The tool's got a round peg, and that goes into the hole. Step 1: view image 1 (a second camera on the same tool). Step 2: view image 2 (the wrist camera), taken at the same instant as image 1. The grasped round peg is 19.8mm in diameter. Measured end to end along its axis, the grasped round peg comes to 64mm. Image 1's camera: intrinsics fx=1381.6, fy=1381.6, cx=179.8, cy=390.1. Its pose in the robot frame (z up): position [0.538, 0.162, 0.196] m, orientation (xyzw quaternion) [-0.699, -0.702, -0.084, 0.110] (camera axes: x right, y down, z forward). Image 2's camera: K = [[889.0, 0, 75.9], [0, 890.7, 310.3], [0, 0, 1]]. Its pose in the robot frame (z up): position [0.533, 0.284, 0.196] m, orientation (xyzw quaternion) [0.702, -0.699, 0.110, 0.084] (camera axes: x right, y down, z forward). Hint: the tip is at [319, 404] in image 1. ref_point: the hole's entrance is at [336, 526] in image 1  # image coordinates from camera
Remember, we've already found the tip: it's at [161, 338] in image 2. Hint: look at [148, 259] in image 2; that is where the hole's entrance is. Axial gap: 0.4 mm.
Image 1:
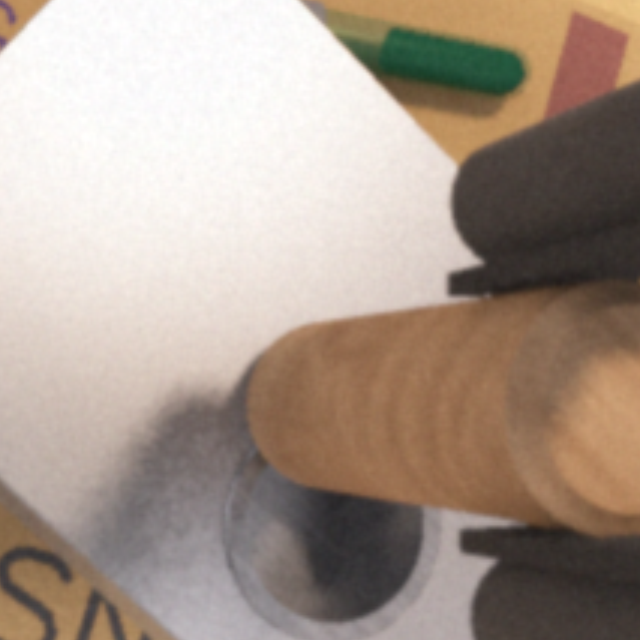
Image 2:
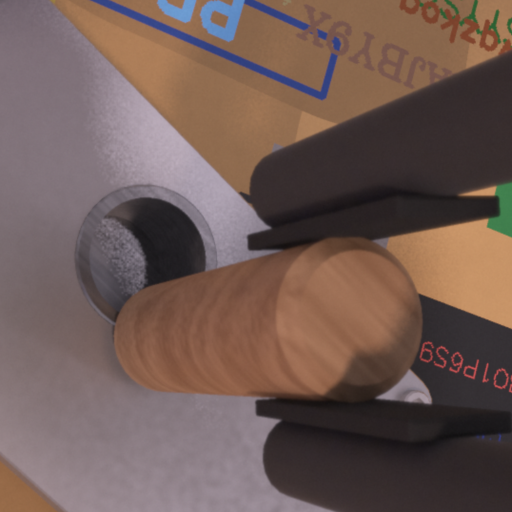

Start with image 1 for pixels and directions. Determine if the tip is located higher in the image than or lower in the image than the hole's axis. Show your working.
Tip at [319, 404], hole at [336, 526]
Gap along the axis ≈ 0.4 mm
Pushed straight in, it lands at [318, 404]
Its miss has a component of 121.7 px up in the image
Scale that way ≈ 8.31 px/mm
Offset = 121.7 / 8.31 = 14.6 mm
Answer: Higher
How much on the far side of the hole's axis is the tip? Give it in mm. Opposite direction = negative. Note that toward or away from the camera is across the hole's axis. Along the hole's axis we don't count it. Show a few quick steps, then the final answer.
Image 1: tip at [319, 404], hole at [336, 526]
Image 2: tip at [161, 338], hole at [148, 259]
Let g be the gap along the axis, d the offset away from image 1's camera, and s the offset downward in image 1
s ≈ -14.6 mm
In image 1 it looks -4.1 mm out along the axis: 0.38 g + 0.92 d + 0.11 s = -4.1
In image 2 it looks -1.5 mm out along the axis: 0.36 g - 0.89 d + 0.29 s = -1.5
Solving: g = 0.4 mm, d = -2.9 mm
Answer: -2.9
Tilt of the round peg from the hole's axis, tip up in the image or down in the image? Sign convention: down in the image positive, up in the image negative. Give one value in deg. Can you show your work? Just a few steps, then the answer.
Tip at [319, 404]
50 mm back along its center line: [535, 407]
If it were straight, that would be at [535, 388]
The difference has a component of 18.4 px down in the image
At about 11.69 px/mm, that's 18.4 / 11.69 = 1.6 mm
Its tail end leans asin(1.6 / 50) = 2° that way, so its tip points up in the image
Answer: -2
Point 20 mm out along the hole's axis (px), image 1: [407, 538]
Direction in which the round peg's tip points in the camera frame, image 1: [-0.27, 0.00, 0.96]
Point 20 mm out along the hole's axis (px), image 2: [191, 247]
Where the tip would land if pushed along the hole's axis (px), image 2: [160, 338]
